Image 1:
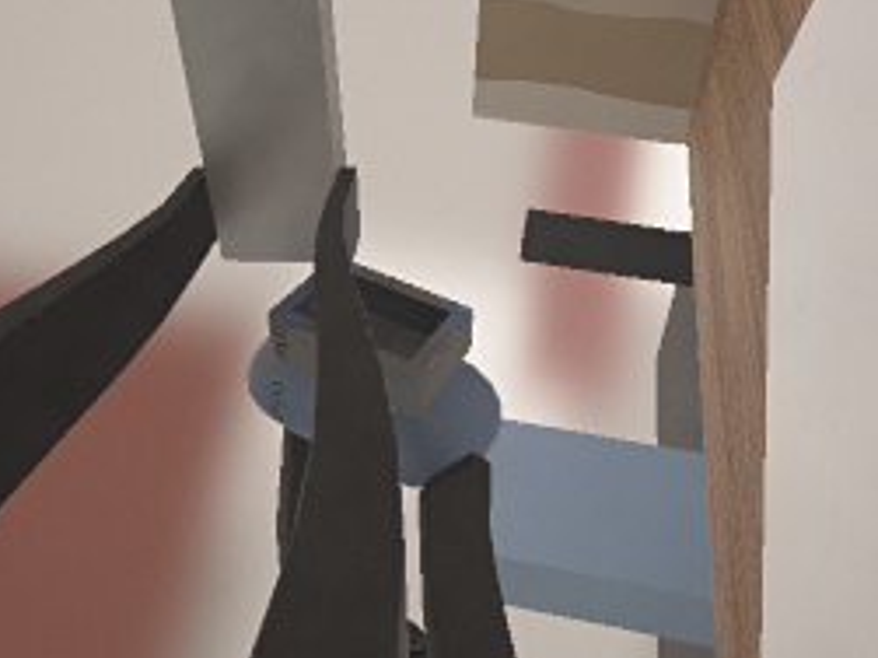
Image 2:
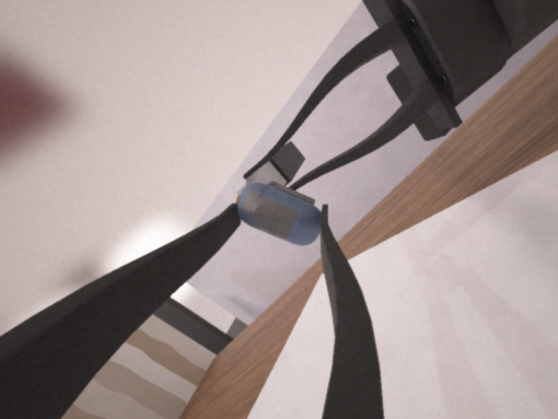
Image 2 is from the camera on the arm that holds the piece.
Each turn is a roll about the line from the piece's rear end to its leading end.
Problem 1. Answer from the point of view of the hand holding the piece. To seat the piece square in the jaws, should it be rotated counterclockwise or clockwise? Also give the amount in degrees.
Counterclockwise, 24°
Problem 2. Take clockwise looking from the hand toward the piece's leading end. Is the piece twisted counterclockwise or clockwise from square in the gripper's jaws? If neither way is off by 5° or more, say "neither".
Clockwise
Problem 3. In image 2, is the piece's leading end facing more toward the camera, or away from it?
Away
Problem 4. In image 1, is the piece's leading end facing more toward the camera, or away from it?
Toward
